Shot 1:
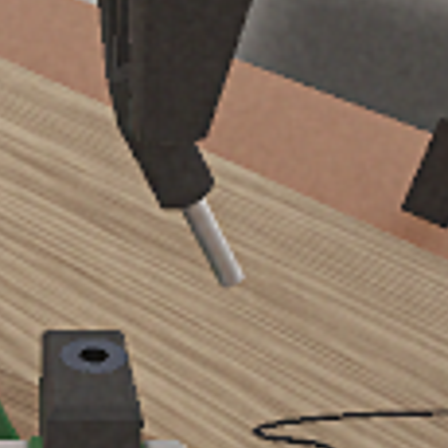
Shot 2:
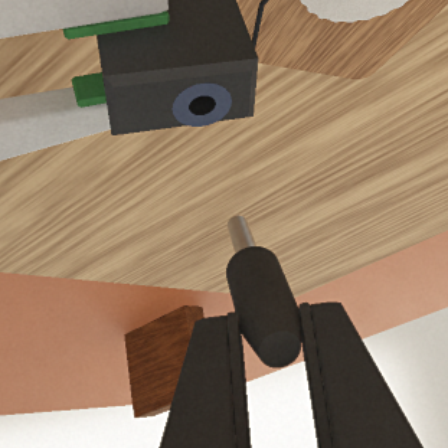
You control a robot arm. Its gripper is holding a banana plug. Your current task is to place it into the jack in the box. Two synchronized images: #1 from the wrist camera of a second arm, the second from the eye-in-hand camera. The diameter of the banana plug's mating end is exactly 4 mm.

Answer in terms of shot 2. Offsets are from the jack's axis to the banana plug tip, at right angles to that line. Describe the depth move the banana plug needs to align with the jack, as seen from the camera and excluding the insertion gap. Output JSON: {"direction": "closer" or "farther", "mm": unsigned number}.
{"direction": "closer", "mm": 22.6}
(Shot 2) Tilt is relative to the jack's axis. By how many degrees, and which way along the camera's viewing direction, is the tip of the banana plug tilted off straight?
29° away from the camera
